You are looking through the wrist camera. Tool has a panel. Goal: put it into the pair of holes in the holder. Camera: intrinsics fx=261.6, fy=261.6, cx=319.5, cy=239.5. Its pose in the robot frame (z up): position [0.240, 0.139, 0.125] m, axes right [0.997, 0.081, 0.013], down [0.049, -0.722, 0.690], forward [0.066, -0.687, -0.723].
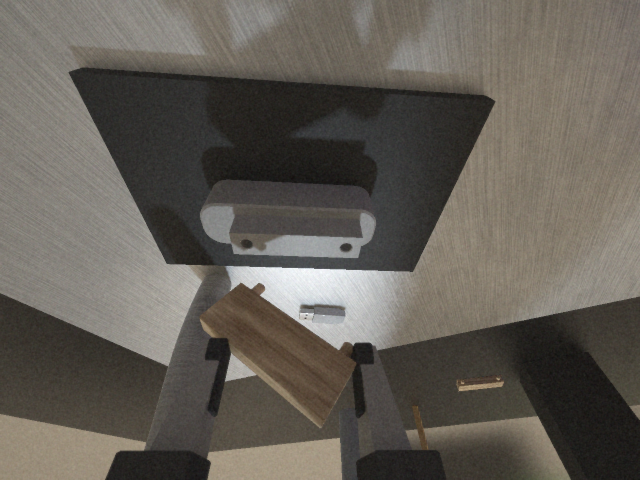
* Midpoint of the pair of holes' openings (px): (296, 246)
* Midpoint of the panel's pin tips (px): (302, 313)
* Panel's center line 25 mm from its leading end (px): (259, 363)
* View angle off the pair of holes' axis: 45 degrees
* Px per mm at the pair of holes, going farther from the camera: 1.6
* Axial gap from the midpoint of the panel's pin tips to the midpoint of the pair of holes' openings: 25.6 mm
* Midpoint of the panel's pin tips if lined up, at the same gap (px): (293, 295)
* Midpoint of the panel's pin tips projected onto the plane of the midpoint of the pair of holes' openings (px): (304, 265)

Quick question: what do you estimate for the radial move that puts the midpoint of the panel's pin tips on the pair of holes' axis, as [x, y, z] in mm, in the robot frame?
[-4.0, 12.7, 0.0]

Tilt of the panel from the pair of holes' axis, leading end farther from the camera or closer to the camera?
Farther

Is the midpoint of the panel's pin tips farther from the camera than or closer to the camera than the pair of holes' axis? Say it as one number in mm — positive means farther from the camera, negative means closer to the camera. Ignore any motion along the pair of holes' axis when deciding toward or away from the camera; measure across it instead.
12.7

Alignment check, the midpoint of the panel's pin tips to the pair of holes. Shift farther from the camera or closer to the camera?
Closer

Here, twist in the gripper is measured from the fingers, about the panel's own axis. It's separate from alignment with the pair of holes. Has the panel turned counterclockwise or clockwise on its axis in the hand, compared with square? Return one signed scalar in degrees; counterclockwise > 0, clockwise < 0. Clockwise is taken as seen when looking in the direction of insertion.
-1

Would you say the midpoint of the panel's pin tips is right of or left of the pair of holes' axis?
Right

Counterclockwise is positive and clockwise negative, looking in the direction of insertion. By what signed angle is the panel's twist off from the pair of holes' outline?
-2°

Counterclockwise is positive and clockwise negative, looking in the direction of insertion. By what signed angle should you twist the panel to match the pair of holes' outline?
+2°

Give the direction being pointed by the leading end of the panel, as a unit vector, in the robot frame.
[0.57, -0.05, -0.82]

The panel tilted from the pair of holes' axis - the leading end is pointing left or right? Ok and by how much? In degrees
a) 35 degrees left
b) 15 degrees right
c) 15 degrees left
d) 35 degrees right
d

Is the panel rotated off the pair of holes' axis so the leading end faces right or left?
Right

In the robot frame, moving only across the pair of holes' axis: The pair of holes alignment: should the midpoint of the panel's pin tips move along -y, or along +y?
+y

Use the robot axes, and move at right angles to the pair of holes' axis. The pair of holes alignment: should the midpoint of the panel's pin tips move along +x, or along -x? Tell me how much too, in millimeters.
-x, 4.0 mm
